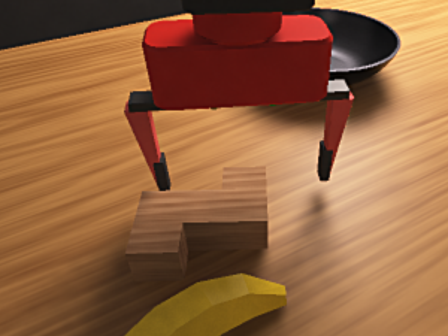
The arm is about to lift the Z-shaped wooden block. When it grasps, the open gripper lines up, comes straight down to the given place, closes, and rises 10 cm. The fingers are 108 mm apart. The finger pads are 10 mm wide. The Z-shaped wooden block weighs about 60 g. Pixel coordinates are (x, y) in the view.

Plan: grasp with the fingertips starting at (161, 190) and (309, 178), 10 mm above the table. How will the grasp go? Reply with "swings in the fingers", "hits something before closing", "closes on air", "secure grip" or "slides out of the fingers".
secure grip
